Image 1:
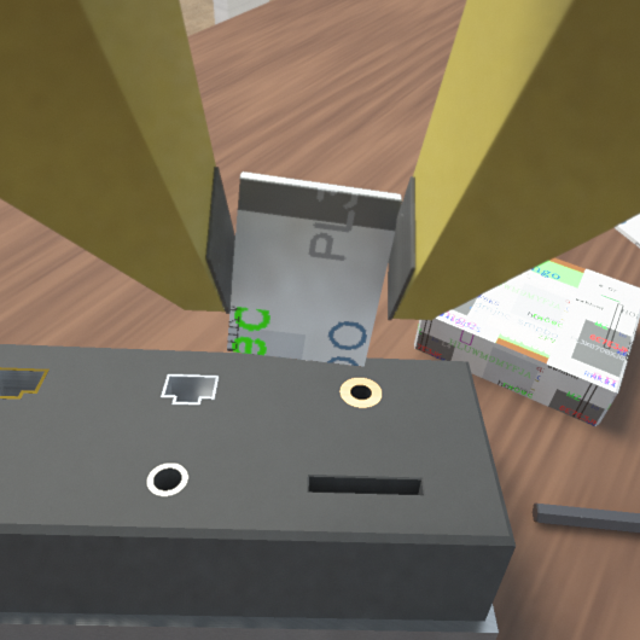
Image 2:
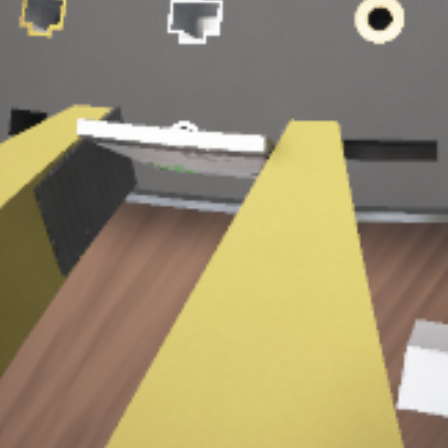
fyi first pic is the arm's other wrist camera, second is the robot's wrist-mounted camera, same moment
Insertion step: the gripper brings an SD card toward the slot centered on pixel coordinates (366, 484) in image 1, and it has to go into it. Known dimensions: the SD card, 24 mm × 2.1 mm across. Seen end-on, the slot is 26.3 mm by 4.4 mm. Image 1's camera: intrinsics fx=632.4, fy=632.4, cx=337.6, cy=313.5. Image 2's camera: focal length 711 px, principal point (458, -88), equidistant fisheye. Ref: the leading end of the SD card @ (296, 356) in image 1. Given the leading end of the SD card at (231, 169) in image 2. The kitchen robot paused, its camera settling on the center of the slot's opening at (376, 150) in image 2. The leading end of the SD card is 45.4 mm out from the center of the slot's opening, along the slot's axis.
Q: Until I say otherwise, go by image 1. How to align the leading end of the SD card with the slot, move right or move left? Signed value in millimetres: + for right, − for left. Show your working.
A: Leading end at (296, 356), slot at (366, 484)
Gap along the axis ≈ 45.4 mm
Pushed straight in, it lands at (292, 510)
Its miss has a component of 71.3 px left
Scale that way ≈ 4.46 px/mm
Offset = 71.3 / 4.46 = 16.0 mm
=> 16.0
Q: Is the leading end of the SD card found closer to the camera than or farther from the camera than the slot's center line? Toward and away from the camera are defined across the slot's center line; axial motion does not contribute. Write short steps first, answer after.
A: Leading end at (296, 356), slot at (366, 484)
Gap along the axis ≈ 45.4 mm
Pushed straight in, it lands at (292, 510)
Its miss has a component of 32.3 px closer to the camera
Scale that way ≈ 3.75 px/mm
Offset = 32.3 / 3.75 = 8.6 mm
=> closer
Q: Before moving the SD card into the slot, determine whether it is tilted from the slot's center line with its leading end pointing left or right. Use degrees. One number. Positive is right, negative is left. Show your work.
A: Leading end at (296, 356)
30 mm back along its center line: (320, 198)
If it were straight, that would be at (300, 202)
The difference has a component of 18.7 px right
At about 6.76 px/mm, that's 18.7 / 6.76 = 2.8 mm
Its tail end leans asin(2.8 / 30) = 5° that way, so its leading end points left
=> -5
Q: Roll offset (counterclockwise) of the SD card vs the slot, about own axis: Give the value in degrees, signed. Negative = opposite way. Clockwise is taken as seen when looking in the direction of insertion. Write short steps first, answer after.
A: Across its leading end, its midline runs from (227, 348) to (363, 363)
Matched to the slot, that would run from (227, 348) to (363, 363)
So it's rolled about 0°
=> 0
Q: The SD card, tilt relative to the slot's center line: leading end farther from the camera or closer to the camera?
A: closer
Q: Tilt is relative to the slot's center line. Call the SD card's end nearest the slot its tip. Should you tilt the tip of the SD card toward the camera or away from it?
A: away
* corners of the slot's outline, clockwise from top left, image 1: (309, 475), (421, 478), (423, 494), (308, 491)
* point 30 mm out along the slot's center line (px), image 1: (379, 391)
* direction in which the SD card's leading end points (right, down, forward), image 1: [-0.16, 0.82, 0.55]
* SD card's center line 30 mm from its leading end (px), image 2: (171, 139)
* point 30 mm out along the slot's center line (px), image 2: (351, 137)
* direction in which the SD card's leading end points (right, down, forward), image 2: [-0.06, 0.46, 0.89]
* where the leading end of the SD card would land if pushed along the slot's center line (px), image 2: (301, 181)
